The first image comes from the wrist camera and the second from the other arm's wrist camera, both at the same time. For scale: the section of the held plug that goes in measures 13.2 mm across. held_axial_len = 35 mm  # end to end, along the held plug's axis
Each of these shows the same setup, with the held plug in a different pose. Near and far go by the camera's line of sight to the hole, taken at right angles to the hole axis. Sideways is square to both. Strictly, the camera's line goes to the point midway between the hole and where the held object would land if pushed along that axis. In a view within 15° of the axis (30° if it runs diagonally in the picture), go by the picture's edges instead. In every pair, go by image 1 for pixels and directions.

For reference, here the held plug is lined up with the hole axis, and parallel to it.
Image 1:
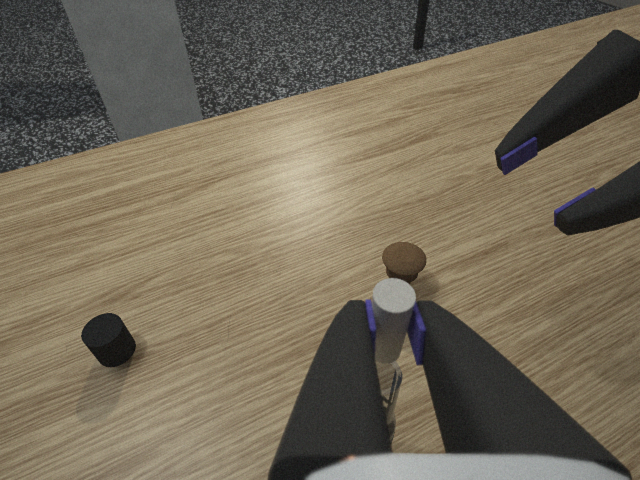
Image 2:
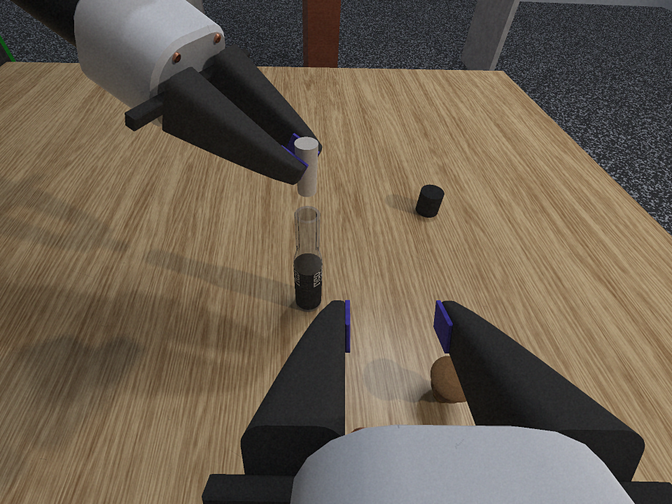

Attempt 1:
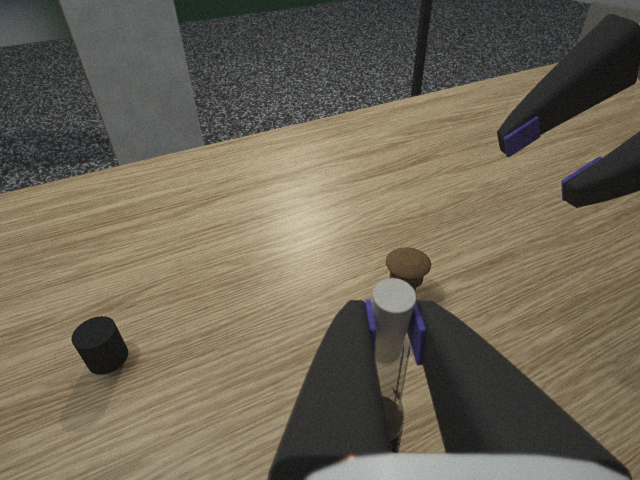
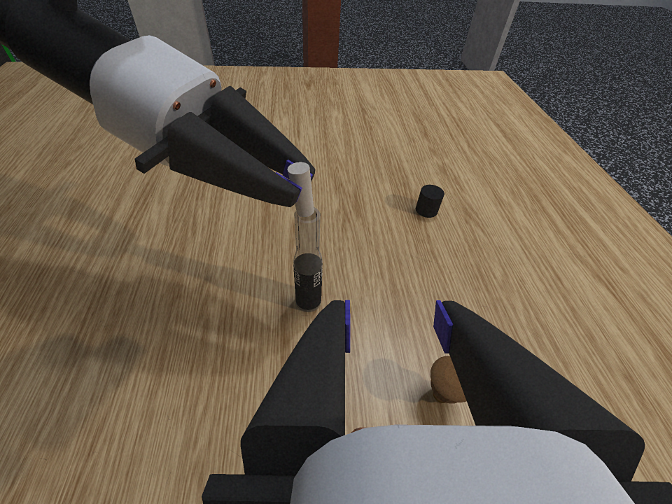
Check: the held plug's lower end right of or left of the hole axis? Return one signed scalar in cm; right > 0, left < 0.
-0.06

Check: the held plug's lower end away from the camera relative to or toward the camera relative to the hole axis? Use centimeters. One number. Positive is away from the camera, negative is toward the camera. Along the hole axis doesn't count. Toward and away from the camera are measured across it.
-0.22

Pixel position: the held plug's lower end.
x=384, y=349

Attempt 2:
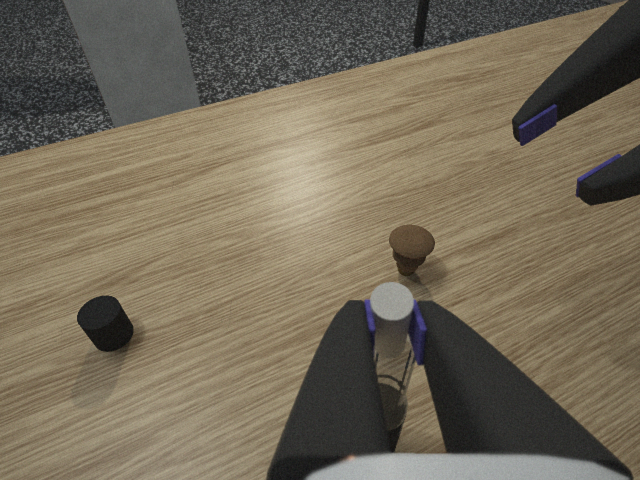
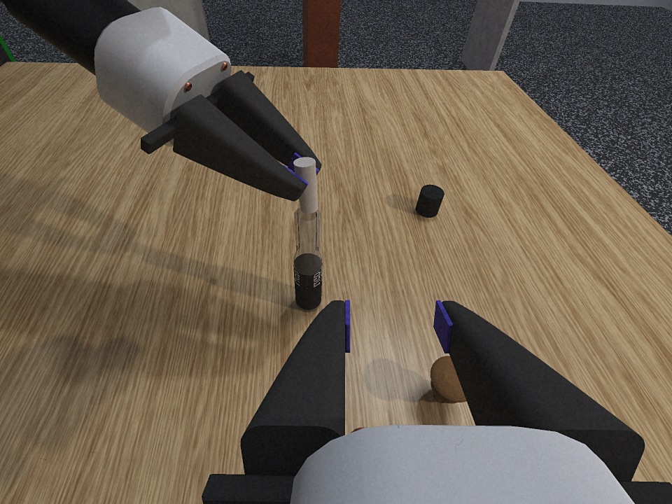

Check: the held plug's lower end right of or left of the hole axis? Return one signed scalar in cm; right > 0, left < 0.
-0.24

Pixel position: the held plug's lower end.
x=389, y=343

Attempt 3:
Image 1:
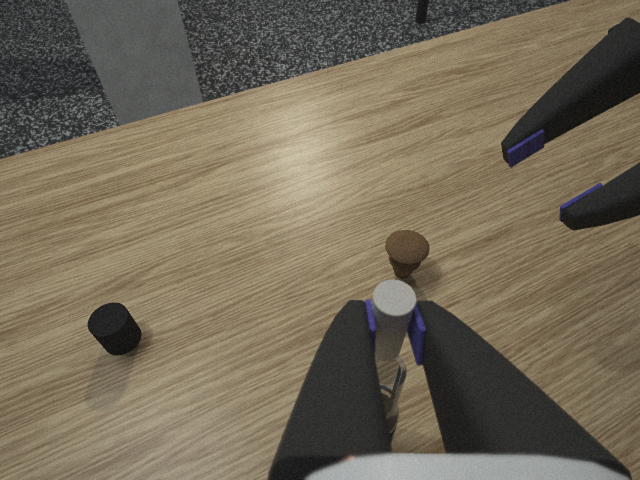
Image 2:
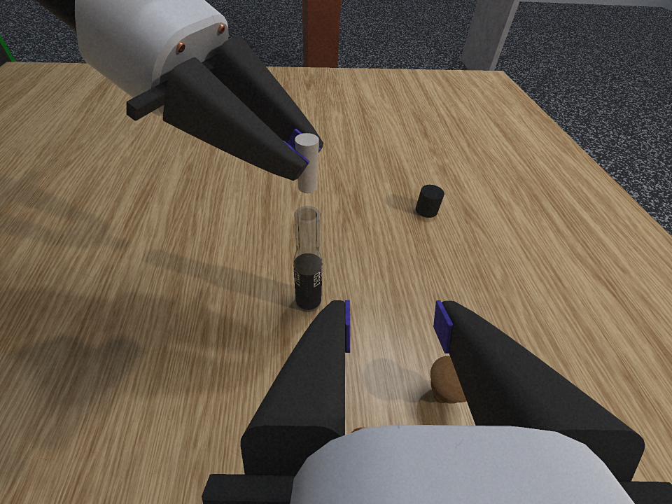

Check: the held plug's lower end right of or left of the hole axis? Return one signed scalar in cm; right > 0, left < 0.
-0.20

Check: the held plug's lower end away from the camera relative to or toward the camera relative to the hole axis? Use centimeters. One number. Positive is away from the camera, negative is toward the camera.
-0.12

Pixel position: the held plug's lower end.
x=384, y=347

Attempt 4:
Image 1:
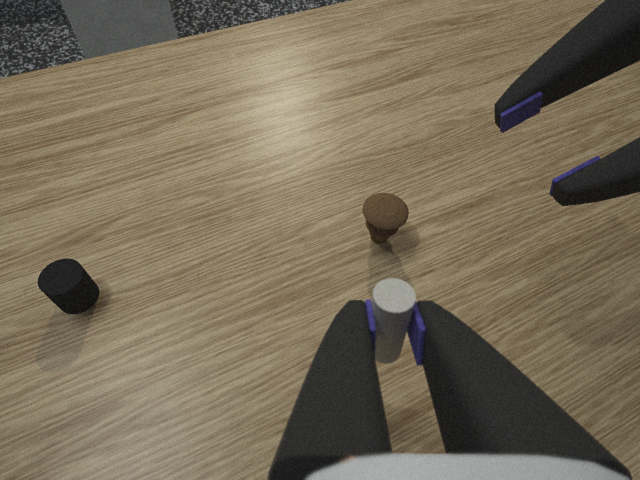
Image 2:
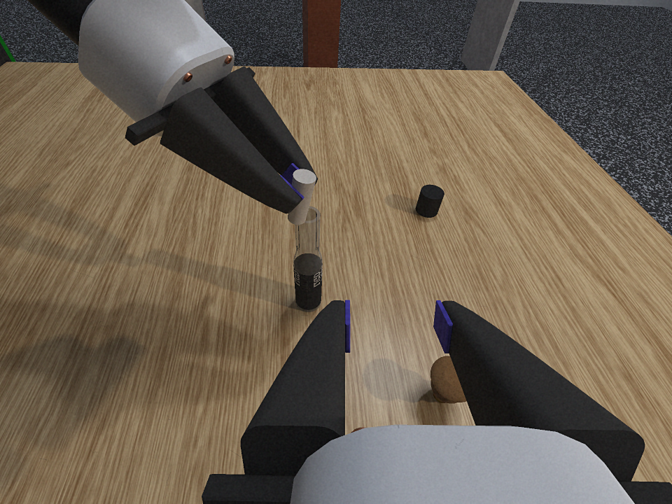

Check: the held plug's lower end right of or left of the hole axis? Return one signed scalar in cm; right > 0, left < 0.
1.16

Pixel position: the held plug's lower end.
x=384, y=349

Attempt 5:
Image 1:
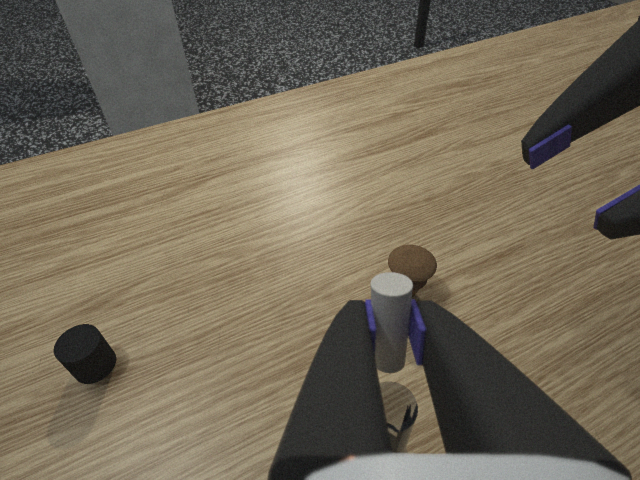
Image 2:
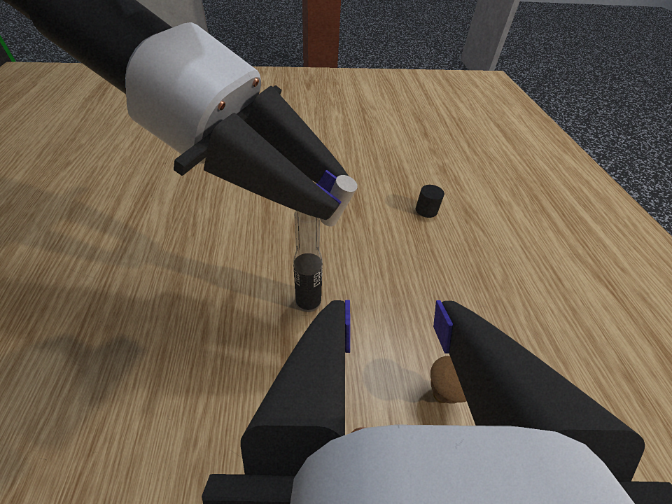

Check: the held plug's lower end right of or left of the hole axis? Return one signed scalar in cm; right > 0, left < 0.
-0.44

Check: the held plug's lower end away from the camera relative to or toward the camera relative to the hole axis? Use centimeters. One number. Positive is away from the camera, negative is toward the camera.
1.55

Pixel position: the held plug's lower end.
x=388, y=361
